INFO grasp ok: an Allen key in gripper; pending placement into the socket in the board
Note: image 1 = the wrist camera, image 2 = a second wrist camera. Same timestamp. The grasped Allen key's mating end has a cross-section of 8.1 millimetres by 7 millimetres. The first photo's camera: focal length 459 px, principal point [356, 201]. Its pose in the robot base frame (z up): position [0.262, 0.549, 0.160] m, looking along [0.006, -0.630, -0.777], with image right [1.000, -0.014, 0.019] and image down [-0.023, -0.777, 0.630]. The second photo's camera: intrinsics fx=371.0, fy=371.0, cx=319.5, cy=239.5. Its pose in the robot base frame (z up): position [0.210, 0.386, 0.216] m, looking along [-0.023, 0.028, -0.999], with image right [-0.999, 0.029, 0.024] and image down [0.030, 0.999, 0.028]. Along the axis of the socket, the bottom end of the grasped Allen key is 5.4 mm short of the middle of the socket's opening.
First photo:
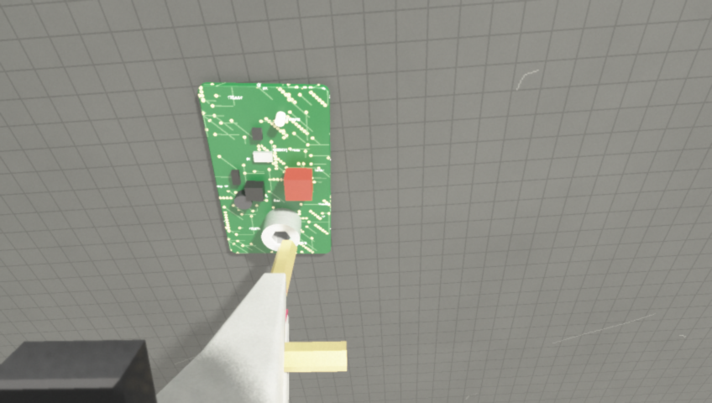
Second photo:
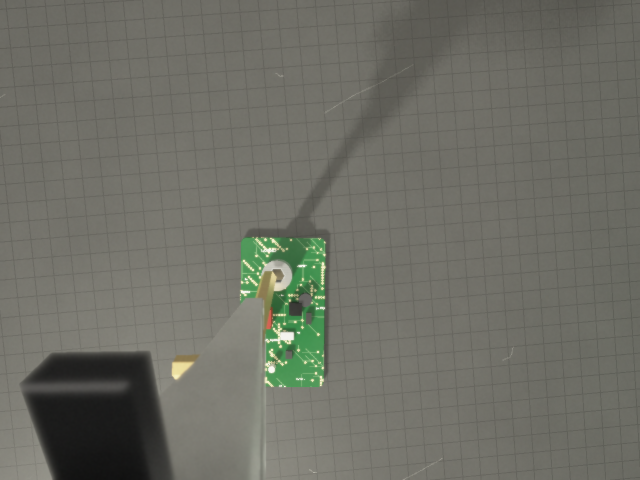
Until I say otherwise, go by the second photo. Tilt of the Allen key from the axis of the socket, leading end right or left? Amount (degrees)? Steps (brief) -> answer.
Leading end at [268, 276]
20 mm back along its center line: [264, 295]
If it were straight, that would be at [264, 282]
The difference has a component of 0.0 px left
At about 2.1 px/mm, that's 0.0 / 2.1 = 0.0 mm
Its back end leans asin(0.0 / 20) = 0° that way
So: 0 degrees
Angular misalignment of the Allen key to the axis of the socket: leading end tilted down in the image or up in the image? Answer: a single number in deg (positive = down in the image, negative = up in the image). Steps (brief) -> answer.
Leading end at [268, 276]
20 mm back along its center line: [264, 295]
If it were straight, that would be at [264, 282]
The difference has a component of 13.4 px down in the image
At about 2.09 px/mm, that's 13.4 / 2.09 = 6.4 mm
Its back end leans asin(6.4 / 20) = 19° that way, so its leading end points up in the image
So: -19
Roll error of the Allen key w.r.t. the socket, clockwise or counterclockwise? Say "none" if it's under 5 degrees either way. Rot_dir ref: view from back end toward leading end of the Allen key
none
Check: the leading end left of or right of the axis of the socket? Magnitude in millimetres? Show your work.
Leading end at [268, 276], socket at [276, 275]
Gap along the axis ≈ 5.4 mm
Pushed straight in, it lands at [270, 275]
Its miss has a component of 6.7 px left
Scale that way ≈ 1.84 px/mm
Offset = 6.7 / 1.84 = 3.6 mm
So: Left, 3.6 mm
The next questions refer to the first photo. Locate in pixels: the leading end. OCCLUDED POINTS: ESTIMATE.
[287, 247]
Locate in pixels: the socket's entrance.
[280, 238]
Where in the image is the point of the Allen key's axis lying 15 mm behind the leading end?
[283, 263]
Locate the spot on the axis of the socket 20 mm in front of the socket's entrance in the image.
[275, 272]
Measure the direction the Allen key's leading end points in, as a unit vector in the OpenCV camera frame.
[-0.02, -0.35, 0.94]
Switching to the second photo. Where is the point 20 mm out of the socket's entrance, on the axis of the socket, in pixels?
[272, 280]
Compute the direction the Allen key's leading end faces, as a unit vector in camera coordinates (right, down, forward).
[-0.02, -0.35, 0.94]
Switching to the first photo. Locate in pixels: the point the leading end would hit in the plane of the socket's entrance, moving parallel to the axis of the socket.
[289, 238]
